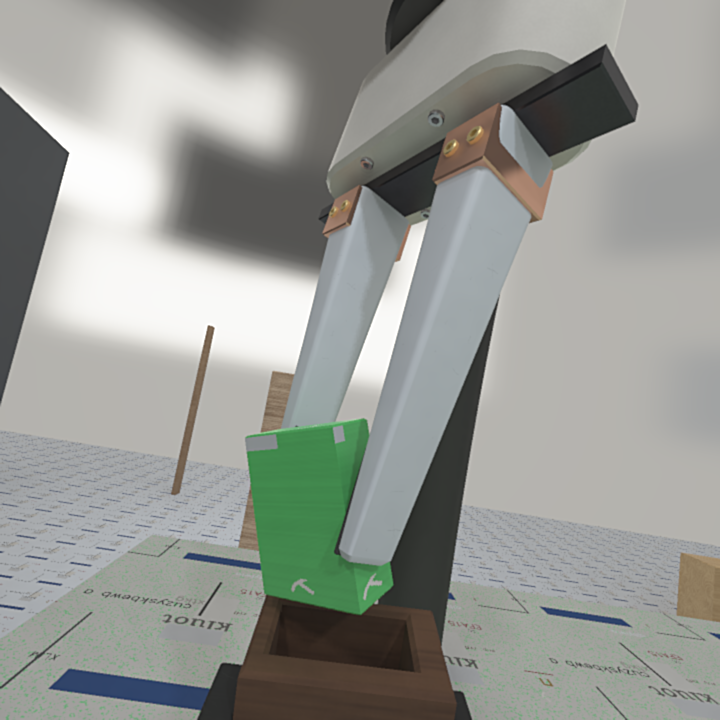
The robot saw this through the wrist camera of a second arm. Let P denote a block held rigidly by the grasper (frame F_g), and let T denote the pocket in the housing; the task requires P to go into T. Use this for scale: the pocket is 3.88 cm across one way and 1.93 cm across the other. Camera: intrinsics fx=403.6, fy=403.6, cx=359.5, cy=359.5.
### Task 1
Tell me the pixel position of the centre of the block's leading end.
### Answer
[326, 591]
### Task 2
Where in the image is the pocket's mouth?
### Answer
[343, 631]
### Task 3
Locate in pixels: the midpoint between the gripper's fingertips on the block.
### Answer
[316, 529]
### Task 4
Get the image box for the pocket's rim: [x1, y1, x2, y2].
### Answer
[269, 600, 415, 668]
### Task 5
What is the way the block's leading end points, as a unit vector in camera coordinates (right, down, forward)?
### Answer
[0.16, 0.98, -0.10]
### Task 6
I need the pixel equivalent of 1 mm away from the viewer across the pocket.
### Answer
2.6
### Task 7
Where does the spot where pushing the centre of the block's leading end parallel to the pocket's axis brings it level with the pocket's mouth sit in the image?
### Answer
[321, 633]
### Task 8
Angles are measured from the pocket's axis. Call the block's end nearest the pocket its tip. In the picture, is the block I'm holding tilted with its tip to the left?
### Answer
No
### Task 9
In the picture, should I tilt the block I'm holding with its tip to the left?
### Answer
Yes
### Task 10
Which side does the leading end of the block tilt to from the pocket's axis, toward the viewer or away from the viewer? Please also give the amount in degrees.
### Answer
Toward, 10 deg
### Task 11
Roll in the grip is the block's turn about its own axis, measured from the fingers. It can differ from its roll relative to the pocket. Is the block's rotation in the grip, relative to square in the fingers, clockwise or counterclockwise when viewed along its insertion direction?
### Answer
Counterclockwise
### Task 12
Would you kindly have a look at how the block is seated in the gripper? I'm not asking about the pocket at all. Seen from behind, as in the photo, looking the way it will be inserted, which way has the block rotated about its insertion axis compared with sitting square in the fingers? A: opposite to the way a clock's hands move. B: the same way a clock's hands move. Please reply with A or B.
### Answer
A
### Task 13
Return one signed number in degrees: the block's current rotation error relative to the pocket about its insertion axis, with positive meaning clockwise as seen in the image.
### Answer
36
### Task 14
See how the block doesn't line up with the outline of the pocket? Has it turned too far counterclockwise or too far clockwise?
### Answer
clockwise
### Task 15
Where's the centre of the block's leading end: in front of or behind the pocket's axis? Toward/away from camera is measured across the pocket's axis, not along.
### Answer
In front
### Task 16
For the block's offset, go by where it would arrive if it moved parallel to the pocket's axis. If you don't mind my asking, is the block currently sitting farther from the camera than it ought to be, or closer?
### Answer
closer
